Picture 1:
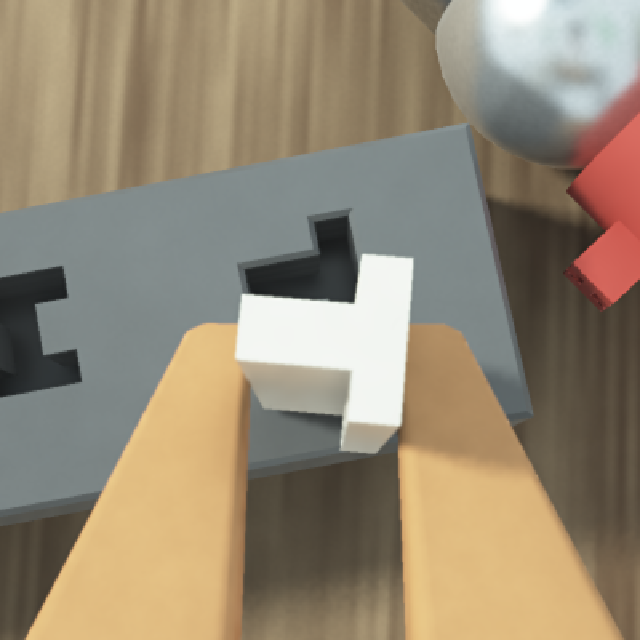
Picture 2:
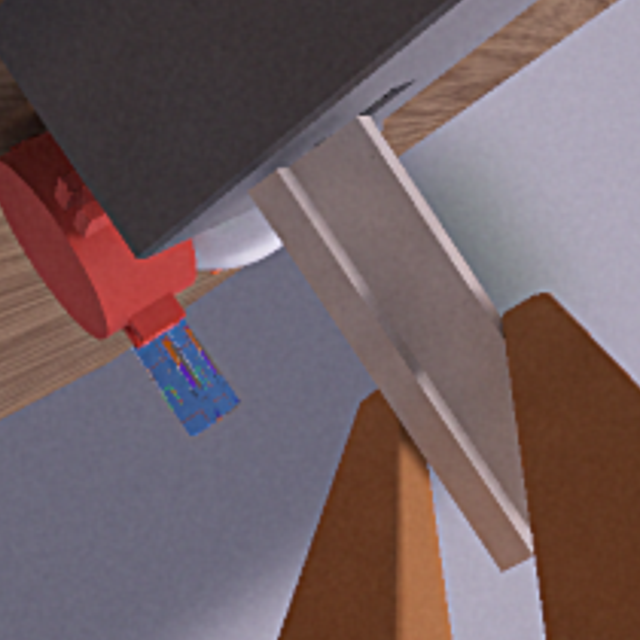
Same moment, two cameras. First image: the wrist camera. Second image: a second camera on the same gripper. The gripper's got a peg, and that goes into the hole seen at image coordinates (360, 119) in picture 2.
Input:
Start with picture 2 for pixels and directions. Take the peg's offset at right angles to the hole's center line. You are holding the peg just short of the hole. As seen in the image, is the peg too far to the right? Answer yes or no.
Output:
No
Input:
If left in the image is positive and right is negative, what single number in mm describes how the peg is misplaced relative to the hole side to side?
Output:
+6.4 mm
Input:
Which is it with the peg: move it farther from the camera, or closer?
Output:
Move it farther from the camera, 12.1 mm.
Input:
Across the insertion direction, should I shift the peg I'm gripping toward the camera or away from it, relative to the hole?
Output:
I should shift it away from the camera.
